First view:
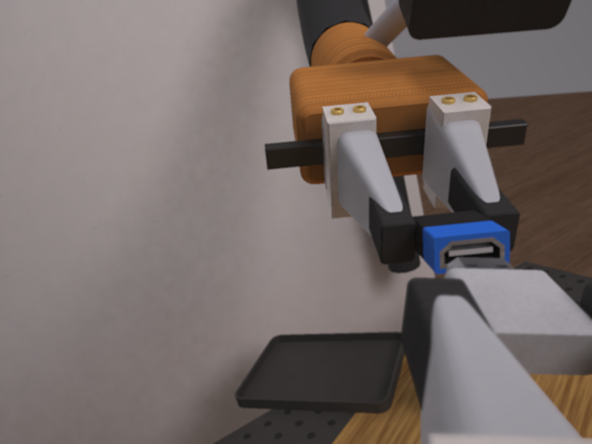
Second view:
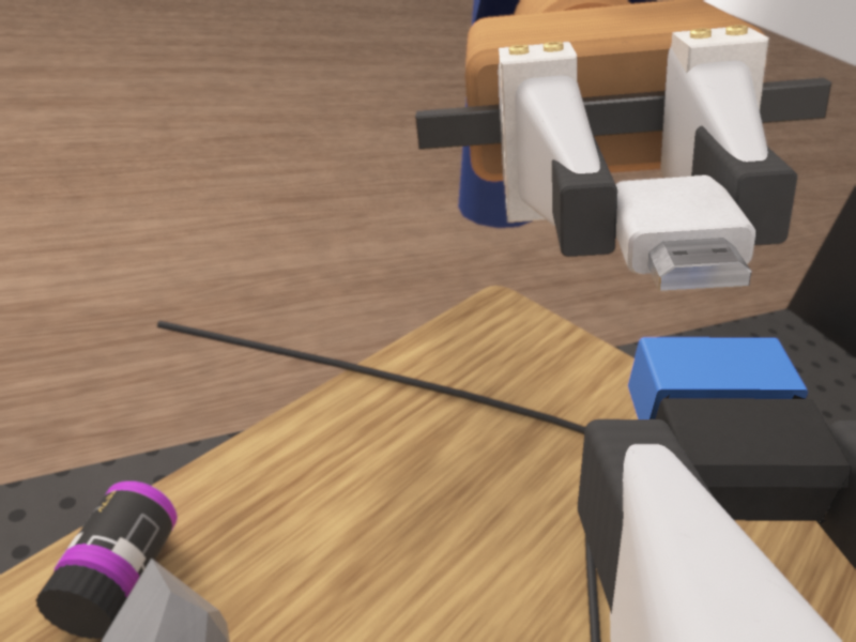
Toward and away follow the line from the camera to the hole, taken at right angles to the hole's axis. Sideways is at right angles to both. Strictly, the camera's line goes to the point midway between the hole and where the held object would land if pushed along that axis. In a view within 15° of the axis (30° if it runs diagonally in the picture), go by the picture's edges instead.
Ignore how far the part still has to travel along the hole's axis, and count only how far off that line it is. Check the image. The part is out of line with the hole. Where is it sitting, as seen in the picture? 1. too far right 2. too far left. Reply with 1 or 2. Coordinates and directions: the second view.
1
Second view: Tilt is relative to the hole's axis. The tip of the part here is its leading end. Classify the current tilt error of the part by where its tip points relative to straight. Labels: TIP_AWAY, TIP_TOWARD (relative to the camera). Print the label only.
TIP_TOWARD
